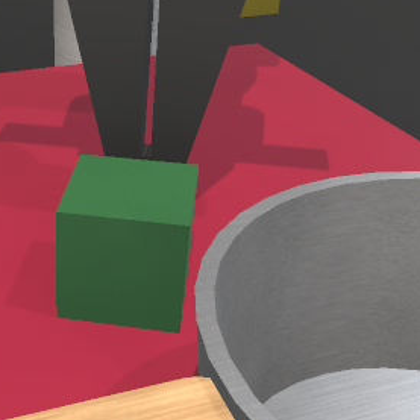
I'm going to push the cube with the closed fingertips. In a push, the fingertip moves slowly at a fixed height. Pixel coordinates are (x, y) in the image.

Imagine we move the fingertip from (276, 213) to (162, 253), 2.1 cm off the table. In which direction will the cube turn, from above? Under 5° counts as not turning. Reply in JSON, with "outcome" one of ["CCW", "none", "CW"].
{"outcome": "CW"}
